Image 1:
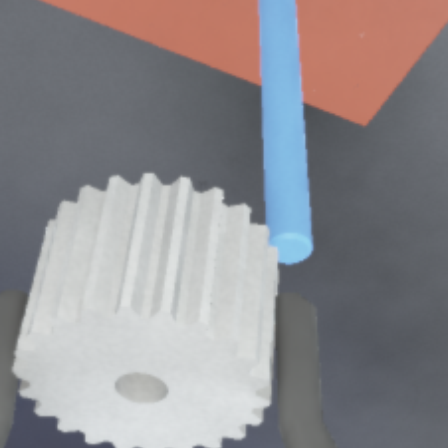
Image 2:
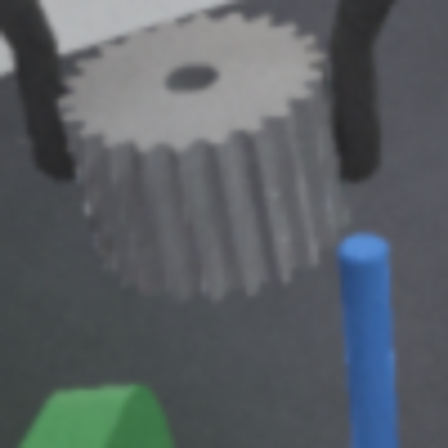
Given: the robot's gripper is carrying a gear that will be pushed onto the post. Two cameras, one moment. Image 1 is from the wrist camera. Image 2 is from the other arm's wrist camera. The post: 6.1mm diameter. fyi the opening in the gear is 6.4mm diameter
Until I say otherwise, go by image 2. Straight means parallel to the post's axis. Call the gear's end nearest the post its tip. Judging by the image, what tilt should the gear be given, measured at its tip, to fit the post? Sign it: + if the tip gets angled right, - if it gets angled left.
-4°
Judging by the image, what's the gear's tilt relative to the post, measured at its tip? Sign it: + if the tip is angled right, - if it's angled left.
4°
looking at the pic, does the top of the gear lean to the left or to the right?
left
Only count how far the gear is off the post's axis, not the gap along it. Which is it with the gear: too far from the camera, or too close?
Too far from the camera, 3.5 mm.
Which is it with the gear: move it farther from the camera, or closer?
Move it closer to the camera, 3.5 mm.
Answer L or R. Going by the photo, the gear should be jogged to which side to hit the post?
R
